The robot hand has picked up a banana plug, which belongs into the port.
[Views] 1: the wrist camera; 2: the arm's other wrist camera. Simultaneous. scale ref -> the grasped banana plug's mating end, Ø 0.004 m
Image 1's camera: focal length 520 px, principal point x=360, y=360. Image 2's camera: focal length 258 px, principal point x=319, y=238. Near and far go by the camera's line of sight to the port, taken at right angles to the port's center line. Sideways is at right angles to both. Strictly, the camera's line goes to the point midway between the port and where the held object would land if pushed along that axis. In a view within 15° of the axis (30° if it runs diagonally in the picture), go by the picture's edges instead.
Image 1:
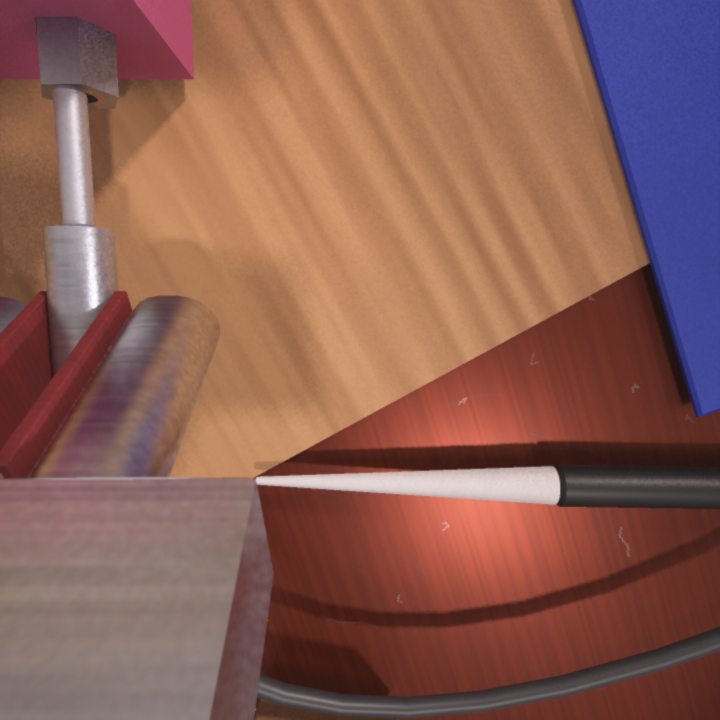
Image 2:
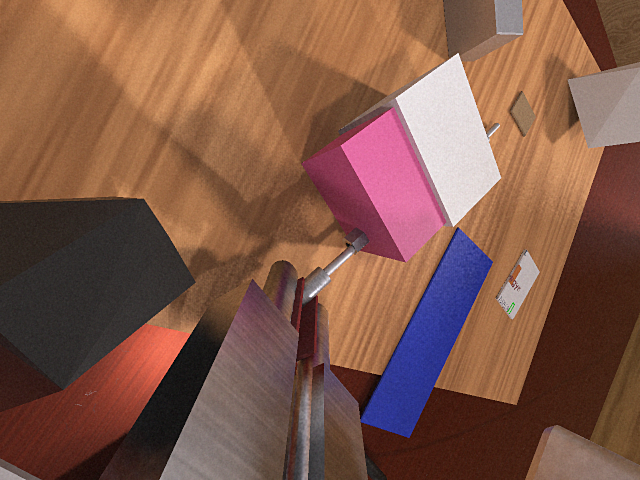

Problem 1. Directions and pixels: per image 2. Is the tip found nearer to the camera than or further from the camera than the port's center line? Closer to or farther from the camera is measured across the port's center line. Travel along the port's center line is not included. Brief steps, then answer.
Image 2: tip at x=353, y=248, port at x=349, y=246
Image 1: tip at x=69, y=89, port at x=80, y=97
Let g be the gap along the axis, d the offset away from image 2's camera, and s the offset downward in image 2
s ≈ 1.7 mm
In image 2 it looks -0.8 mm out along the axis: 0.94 g + 0.34 d = -0.8
In image 1 it looks -1.2 mm across the axis (right is positive): 0.8 d + 0.6 s = -1.2
Solving: g = 0.2 mm, d = -2.8 mm
Final answer: Nearer

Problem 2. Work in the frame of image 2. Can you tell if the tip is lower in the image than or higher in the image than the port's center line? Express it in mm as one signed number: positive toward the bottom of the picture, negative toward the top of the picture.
1.7
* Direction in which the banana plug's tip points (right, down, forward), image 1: [0.00, -0.99, -0.13]
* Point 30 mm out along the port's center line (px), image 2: x=300, y=289
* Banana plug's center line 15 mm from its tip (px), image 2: x=329, y=269
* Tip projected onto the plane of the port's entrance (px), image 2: x=353, y=247
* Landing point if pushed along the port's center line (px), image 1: x=69, y=87
